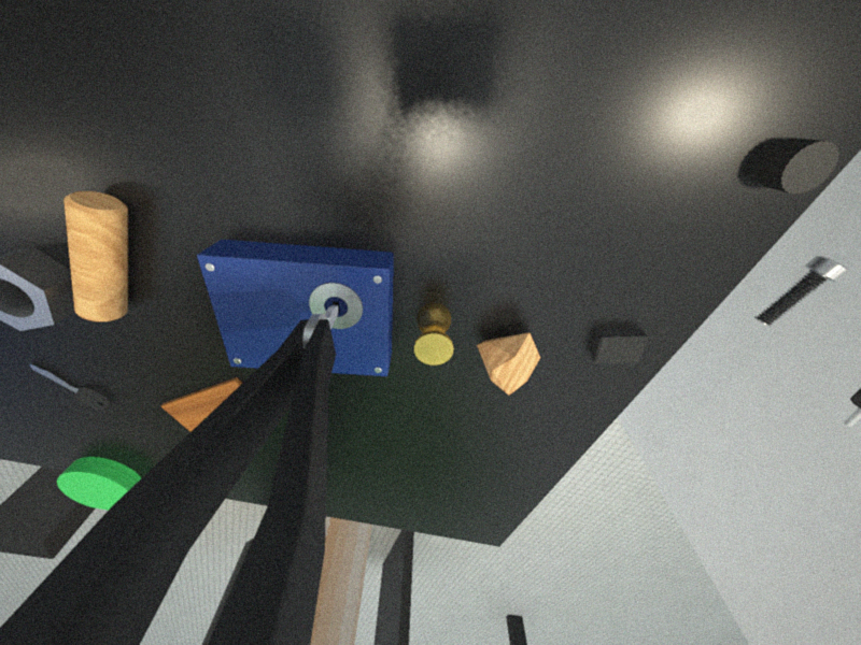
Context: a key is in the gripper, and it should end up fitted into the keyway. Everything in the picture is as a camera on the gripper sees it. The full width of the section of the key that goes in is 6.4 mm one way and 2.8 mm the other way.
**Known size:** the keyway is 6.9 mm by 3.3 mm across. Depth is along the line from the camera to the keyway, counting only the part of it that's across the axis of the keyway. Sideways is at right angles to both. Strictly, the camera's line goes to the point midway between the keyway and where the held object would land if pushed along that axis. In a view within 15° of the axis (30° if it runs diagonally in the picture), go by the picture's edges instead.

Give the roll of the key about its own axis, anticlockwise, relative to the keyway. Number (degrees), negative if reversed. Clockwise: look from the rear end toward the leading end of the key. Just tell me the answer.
6
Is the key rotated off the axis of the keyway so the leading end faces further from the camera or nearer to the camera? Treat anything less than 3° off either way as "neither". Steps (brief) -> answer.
If it were straight, the key would be seen about 34° from end-on
It's seen about 34° from end-on
Its rear end leans 34 - 34 = 0°
So: neither
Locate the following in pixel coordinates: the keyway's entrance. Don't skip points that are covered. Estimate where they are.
[336, 307]
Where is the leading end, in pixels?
[335, 307]
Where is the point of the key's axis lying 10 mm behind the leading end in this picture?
[330, 317]
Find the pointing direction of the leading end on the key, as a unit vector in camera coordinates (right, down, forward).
[0.01, -0.54, 0.84]
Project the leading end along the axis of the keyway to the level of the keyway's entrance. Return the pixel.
[336, 304]
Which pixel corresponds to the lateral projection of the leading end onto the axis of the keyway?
[334, 309]
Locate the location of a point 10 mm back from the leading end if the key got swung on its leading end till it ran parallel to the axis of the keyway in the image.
[330, 317]
